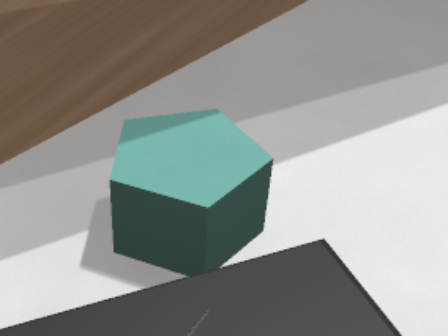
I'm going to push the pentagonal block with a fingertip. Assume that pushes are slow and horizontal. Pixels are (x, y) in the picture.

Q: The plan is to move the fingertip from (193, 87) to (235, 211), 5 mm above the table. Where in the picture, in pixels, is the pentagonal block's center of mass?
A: (185, 190)

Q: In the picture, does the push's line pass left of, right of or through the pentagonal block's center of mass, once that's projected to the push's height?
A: Right of it

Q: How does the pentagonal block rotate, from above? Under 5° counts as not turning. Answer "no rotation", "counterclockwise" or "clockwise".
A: clockwise
